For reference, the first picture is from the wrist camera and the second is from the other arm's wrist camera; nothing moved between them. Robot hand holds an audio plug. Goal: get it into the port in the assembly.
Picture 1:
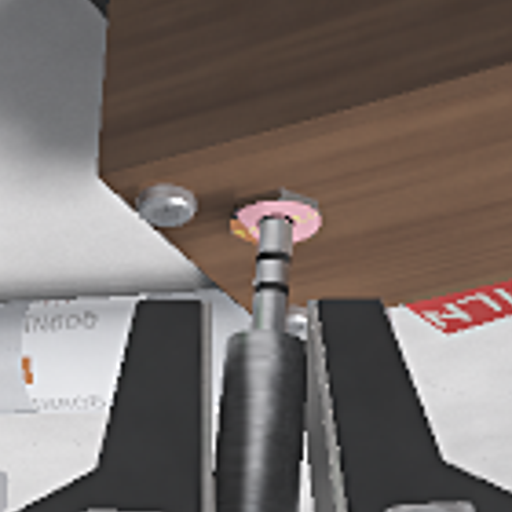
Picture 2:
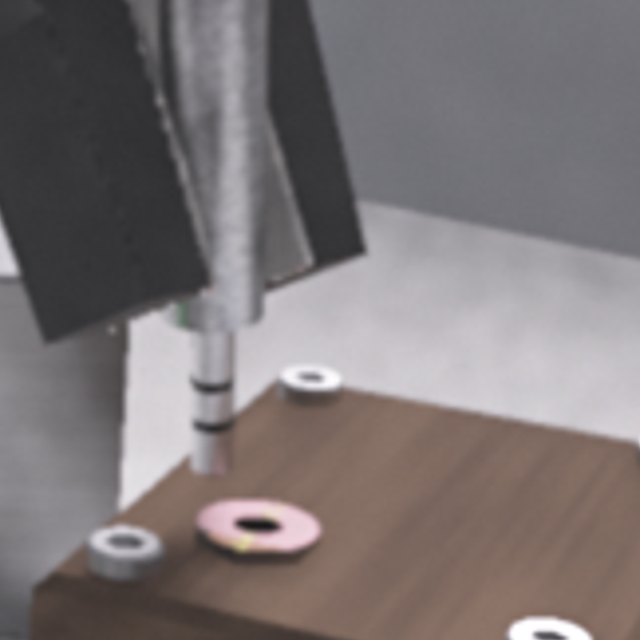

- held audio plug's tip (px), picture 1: [276, 222]
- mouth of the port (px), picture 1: [275, 223]
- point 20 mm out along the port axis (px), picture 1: [281, 394]
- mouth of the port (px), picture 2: [257, 525]
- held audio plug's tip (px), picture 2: [212, 470]
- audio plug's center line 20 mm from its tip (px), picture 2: [212, 243]
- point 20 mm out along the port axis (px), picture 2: [276, 291]
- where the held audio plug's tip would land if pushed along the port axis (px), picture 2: [210, 503]
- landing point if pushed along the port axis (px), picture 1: [275, 197]
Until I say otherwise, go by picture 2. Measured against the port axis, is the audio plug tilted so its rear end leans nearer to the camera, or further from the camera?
nearer
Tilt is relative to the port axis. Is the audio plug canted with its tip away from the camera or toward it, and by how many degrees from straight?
Tip away from the camera, 4°
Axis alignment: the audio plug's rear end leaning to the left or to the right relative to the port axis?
left
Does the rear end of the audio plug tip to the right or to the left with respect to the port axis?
left
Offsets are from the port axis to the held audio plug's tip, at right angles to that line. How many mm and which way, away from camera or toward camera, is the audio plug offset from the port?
3.8 mm away from the camera.
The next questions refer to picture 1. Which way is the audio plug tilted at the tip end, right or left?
Right
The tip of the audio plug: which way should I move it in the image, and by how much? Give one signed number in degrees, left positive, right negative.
6°
